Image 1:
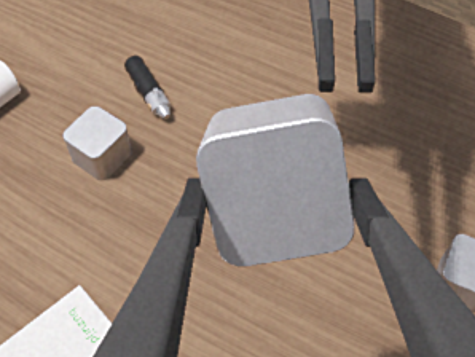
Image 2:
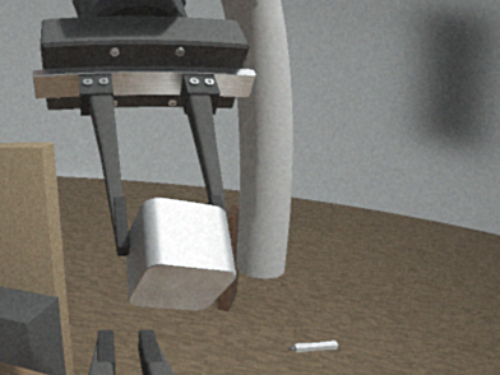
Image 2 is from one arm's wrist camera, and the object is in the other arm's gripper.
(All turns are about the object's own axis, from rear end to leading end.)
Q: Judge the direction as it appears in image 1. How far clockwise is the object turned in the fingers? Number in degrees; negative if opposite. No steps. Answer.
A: -12
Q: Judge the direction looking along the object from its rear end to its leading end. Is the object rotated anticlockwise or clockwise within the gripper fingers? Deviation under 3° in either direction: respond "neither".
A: anticlockwise
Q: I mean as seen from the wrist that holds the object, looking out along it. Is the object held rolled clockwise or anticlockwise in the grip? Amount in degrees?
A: anticlockwise, 12°
